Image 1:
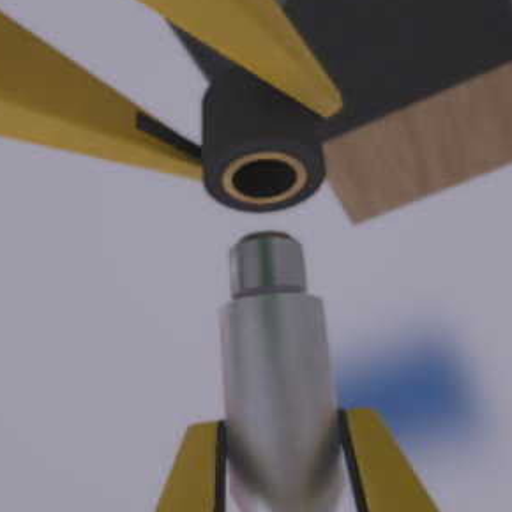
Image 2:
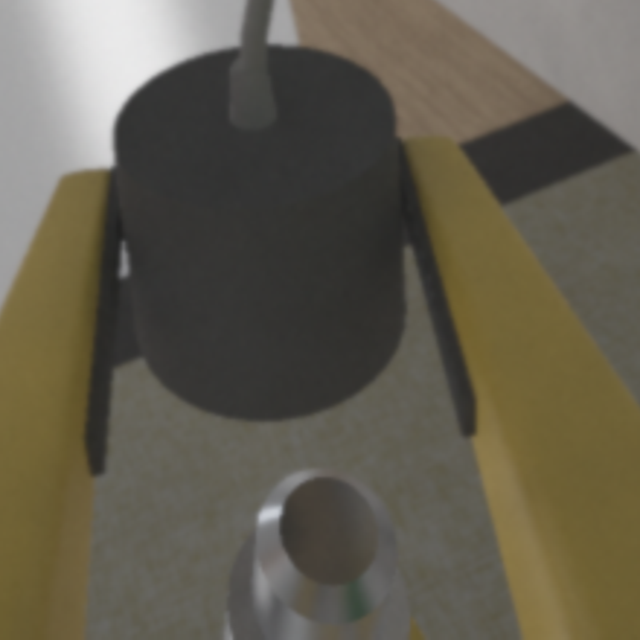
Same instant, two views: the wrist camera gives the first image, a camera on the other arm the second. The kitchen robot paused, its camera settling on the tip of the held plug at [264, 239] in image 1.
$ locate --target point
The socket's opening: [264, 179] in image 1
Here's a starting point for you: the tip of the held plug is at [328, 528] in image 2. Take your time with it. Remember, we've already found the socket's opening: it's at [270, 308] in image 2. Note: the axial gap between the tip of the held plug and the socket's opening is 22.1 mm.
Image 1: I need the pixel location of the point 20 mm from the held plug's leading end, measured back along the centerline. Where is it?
[273, 337]
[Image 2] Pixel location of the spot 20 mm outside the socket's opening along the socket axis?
[284, 454]
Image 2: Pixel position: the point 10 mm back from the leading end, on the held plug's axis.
[321, 582]
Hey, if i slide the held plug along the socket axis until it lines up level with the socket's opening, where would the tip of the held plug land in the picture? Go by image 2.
[315, 359]
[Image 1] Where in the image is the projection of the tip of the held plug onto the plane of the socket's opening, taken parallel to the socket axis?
[257, 157]
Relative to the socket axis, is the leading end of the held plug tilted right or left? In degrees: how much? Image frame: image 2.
7 degrees right
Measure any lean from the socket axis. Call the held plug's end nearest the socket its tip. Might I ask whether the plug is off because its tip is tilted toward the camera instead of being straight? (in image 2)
Yes
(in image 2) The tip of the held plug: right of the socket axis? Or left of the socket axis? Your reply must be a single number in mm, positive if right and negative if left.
4
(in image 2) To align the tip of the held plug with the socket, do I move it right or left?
Left
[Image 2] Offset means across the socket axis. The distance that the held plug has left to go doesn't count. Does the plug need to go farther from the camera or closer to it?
Farther from the camera, by 8 mm.
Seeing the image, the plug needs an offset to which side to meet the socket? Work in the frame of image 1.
The right
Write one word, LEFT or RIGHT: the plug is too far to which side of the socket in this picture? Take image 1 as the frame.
LEFT
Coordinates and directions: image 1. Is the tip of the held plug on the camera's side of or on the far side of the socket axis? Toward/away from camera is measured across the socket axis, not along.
Camera's side
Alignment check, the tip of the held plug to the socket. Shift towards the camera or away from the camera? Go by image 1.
Away
